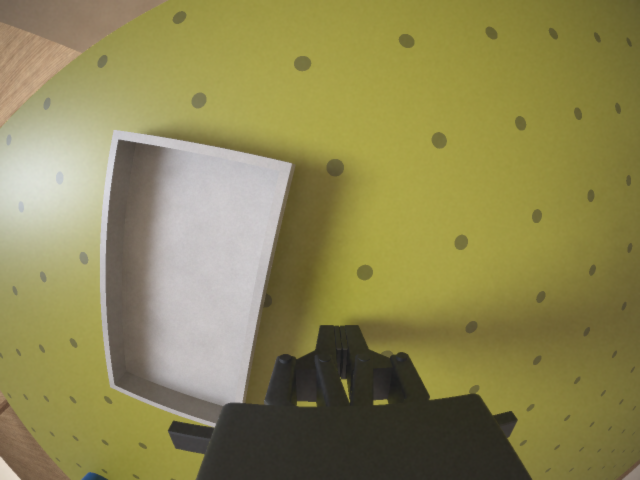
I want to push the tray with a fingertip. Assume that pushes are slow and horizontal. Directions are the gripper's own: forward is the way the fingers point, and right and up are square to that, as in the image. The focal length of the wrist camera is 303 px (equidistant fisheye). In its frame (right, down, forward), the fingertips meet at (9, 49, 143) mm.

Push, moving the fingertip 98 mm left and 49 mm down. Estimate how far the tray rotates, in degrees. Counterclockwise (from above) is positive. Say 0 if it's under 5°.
-30
